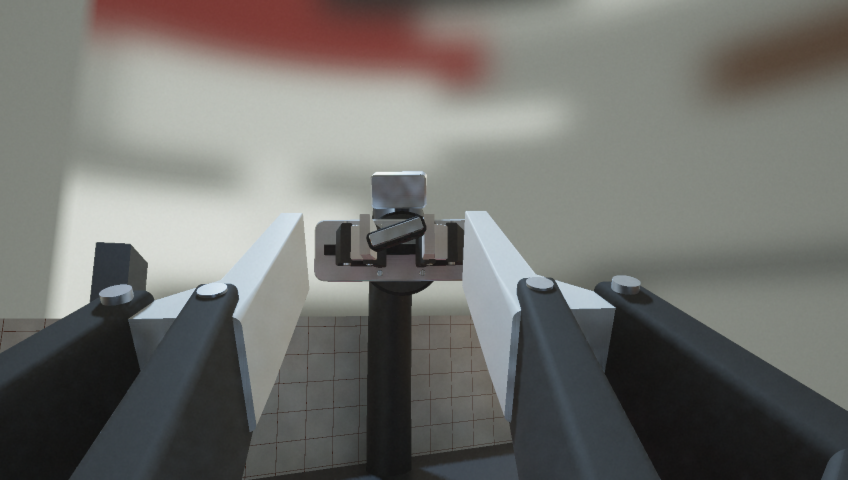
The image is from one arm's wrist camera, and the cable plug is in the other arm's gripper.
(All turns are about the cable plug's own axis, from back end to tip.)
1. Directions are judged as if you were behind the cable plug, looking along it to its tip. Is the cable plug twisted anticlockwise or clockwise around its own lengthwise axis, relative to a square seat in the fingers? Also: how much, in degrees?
19° clockwise
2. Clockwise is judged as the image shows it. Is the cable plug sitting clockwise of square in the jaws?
no
